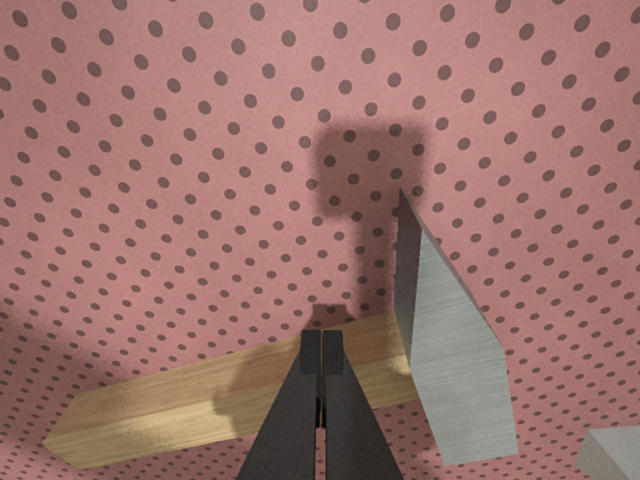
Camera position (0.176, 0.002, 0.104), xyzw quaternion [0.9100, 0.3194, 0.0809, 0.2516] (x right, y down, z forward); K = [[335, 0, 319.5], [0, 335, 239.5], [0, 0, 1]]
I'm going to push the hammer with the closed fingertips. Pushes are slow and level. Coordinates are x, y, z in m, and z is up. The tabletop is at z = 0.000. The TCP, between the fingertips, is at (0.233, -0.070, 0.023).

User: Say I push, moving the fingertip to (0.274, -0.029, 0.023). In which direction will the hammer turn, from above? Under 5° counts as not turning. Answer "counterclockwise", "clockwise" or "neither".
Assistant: clockwise

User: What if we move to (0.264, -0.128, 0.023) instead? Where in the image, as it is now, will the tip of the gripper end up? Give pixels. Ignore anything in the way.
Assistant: (295, 448)

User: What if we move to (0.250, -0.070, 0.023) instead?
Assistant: (358, 368)

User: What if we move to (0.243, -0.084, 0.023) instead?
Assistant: (320, 380)
